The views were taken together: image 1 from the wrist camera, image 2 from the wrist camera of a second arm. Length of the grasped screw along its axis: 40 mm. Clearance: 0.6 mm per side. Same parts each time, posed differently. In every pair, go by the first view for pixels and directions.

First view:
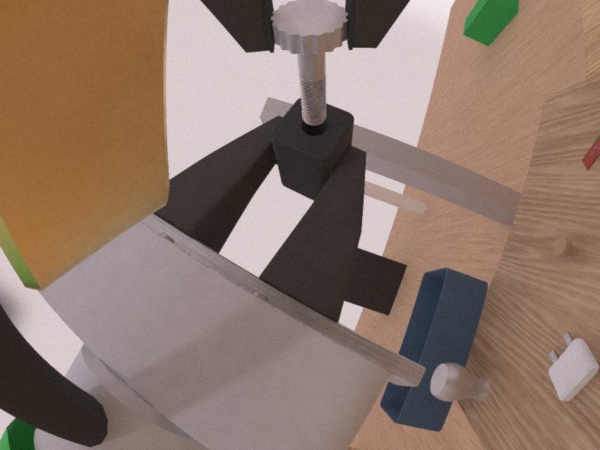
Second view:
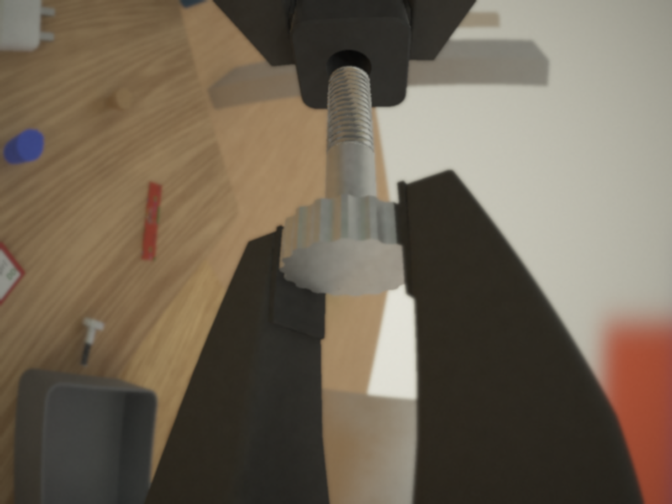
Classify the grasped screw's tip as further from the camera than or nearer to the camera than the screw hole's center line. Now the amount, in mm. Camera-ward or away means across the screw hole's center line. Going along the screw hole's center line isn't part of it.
0 mm
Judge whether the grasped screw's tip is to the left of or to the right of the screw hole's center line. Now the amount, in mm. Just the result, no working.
0 mm
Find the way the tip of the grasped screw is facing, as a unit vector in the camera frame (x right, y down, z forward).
[0.06, 0.40, 0.91]

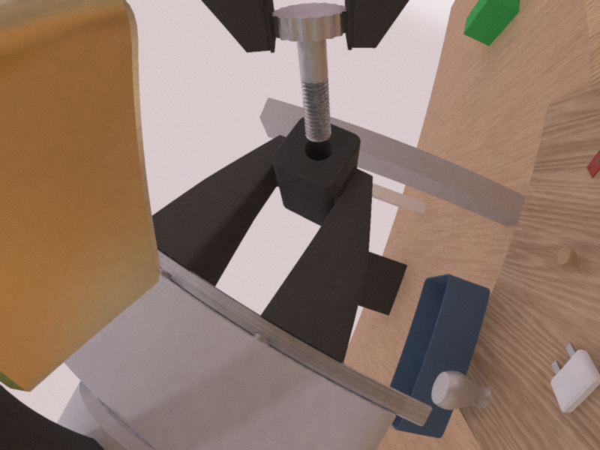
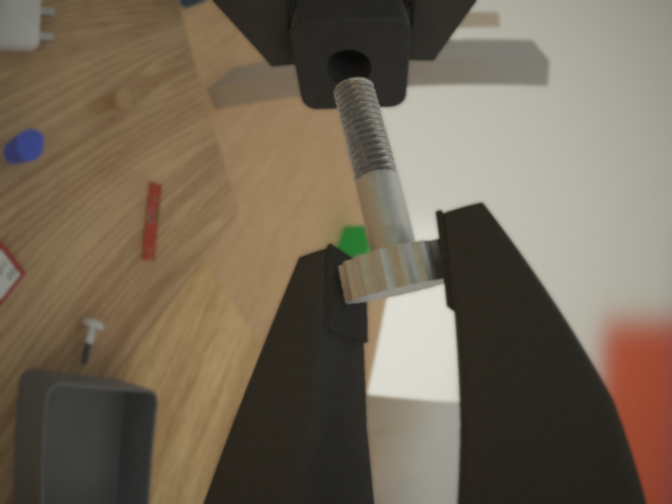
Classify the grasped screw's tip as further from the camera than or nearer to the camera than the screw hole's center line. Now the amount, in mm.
further, 2 mm
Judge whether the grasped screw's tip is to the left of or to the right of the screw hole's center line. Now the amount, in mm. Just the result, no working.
0 mm
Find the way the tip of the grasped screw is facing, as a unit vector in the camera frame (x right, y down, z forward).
[0.09, 0.66, 0.74]

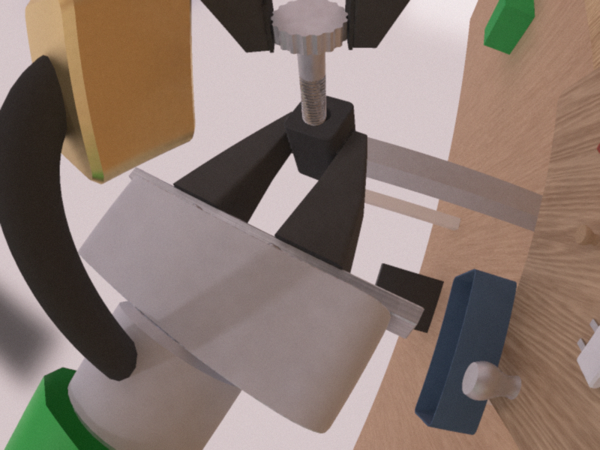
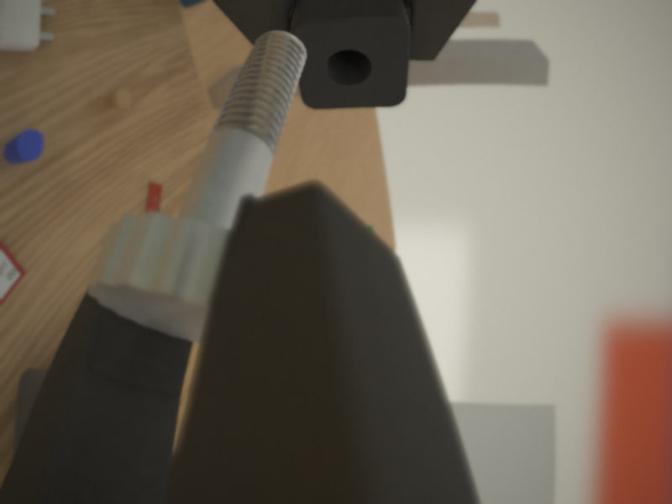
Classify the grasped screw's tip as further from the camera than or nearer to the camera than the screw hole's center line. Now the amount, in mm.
nearer, 18 mm
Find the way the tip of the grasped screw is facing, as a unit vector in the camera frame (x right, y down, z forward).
[0.06, 0.40, 0.91]

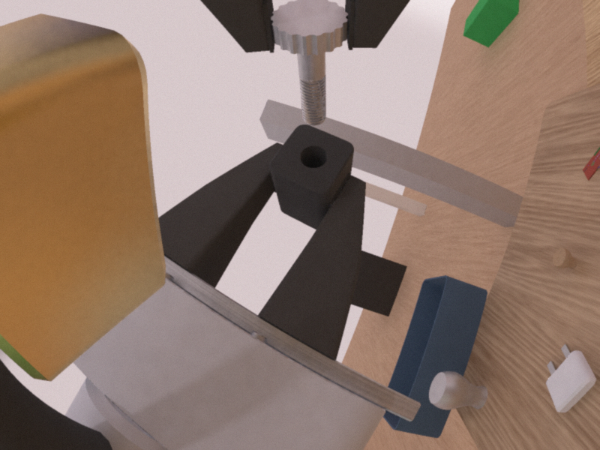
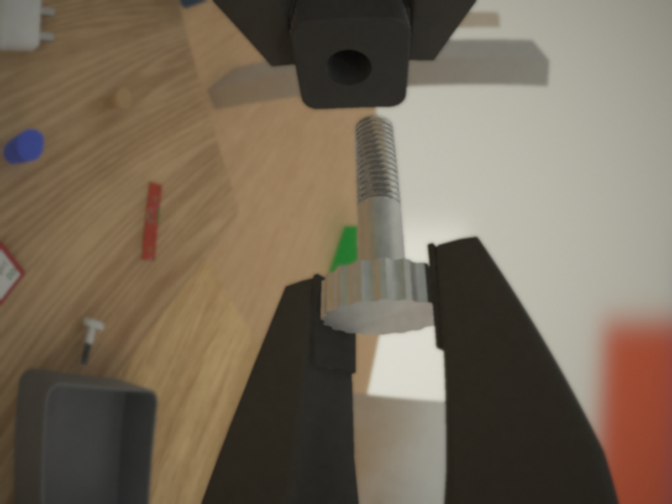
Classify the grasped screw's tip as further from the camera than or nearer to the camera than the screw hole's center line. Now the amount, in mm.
further, 10 mm
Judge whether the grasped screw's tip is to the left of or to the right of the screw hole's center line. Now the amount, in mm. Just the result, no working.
right, 1 mm
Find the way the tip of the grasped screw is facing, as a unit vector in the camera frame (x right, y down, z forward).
[0.06, 0.40, 0.91]
